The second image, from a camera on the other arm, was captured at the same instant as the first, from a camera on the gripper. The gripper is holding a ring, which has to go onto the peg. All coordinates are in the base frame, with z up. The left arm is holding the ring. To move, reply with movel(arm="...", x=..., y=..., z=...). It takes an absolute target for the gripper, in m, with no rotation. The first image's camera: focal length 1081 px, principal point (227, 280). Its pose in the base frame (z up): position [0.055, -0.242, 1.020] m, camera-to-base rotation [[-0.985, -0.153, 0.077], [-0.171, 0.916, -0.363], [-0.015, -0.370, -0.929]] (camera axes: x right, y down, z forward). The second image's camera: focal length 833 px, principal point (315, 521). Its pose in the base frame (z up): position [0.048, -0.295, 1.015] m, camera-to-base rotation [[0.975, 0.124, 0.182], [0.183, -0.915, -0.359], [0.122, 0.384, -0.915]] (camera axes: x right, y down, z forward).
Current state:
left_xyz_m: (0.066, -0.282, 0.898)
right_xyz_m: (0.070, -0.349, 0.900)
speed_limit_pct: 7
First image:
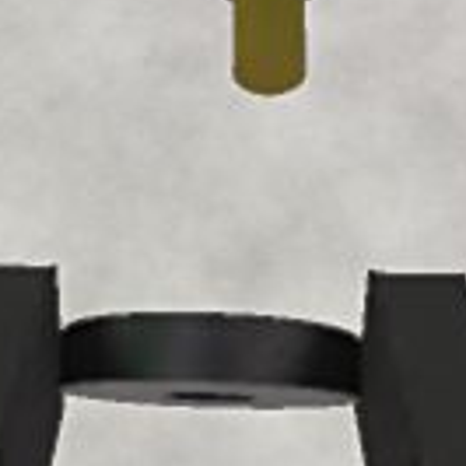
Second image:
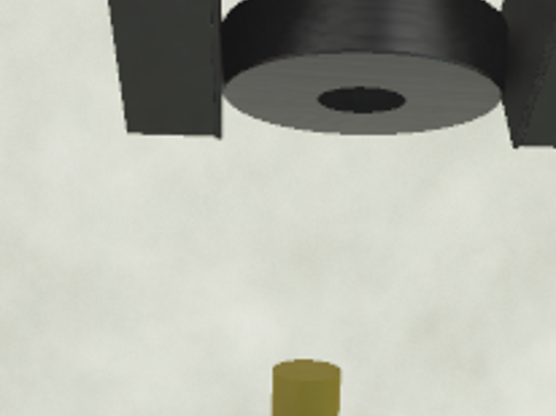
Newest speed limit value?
7%
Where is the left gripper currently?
(0.066, -0.282, 0.898)
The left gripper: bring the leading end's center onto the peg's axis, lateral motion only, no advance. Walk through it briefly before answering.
Now at (0.066, -0.282, 0.898)
Move by (-0.007, -0.002, 0.008)
x: 0.066 - 0.007 = 0.059
y: -0.282 - 0.002 = -0.284
z: 0.898 + 0.008 = 0.906
Final answer: movel(arm="left", x=0.059, y=-0.284, z=0.906)
